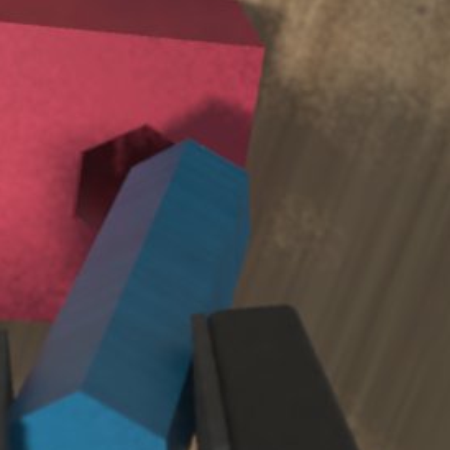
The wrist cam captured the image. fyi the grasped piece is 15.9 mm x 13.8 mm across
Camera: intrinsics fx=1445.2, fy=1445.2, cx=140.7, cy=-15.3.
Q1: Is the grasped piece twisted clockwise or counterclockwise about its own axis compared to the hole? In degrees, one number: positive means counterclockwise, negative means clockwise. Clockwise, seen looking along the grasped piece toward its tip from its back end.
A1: 10

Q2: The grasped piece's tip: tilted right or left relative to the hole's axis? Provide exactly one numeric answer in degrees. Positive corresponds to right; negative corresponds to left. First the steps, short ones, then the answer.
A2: Tip at x=191, y=201
30 mm back along its center line: x=141, y=331
If it were straight, that would be at x=230, y=330
The difference has a component of 86.5 px left
At about 10.31 px/mm, that's 86.5 / 10.31 = 8.4 mm
Its back end leans asin(8.4 / 30) = 16° that way, so its tip points right
Final answer: 16

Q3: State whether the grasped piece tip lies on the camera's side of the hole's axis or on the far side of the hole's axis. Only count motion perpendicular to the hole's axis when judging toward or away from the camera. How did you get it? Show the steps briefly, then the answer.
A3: Tip at x=191, y=201, hole at x=138, y=190
Gap along the axis ≈ 17.8 mm
Pushed straight in, it lands at x=173, y=144
Its miss has a component of 35.6 px towards the camera
Scale that way ≈ 7.15 px/mm
Offset = 35.6 / 7.15 = 5.0 mm
Final answer: Camera's side

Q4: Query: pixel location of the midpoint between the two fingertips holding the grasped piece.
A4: x=103, y=388

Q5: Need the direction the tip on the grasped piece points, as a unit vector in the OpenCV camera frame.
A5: [0.19, -0.28, 0.94]

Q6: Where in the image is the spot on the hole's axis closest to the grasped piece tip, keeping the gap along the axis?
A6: x=152, y=251
